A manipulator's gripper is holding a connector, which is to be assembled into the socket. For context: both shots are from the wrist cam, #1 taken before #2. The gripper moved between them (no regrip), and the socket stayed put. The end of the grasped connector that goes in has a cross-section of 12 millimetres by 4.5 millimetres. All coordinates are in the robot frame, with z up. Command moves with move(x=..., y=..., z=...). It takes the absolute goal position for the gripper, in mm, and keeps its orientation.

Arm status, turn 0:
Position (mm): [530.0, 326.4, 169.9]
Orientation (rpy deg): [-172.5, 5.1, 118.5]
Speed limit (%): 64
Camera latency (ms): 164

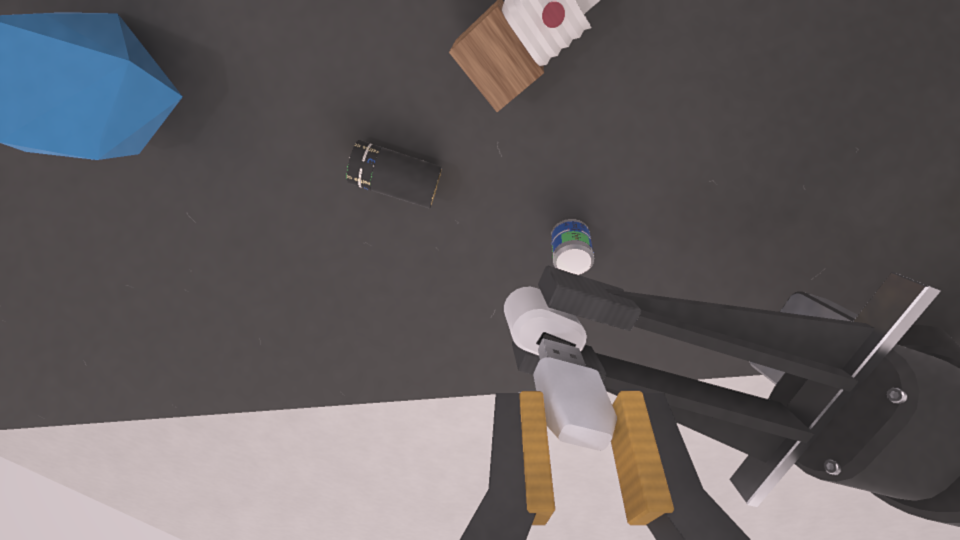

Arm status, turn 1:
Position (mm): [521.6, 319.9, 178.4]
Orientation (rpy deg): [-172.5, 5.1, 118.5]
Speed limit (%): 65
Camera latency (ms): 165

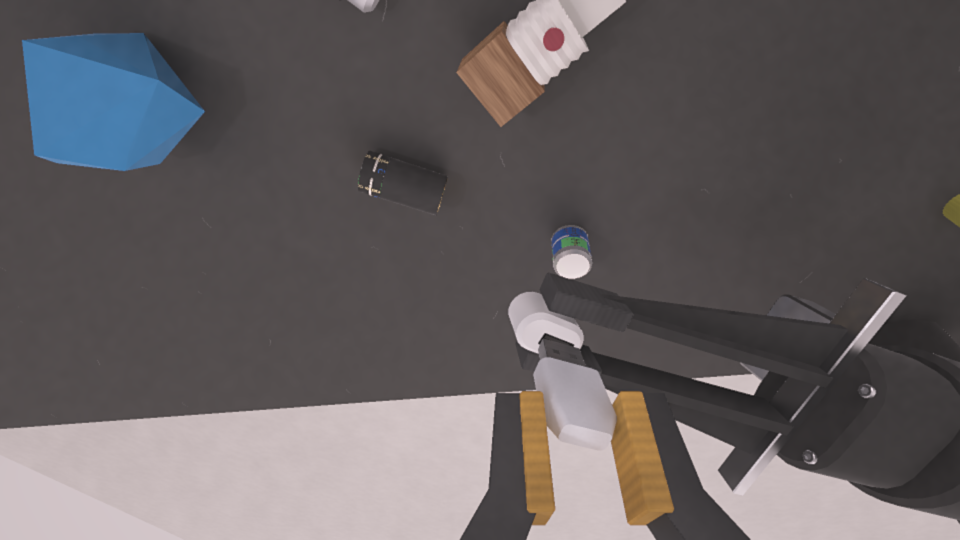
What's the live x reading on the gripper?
521.6 mm
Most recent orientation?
[-172.5, 5.1, 118.5]
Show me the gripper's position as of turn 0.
[530.0, 326.4, 169.9]
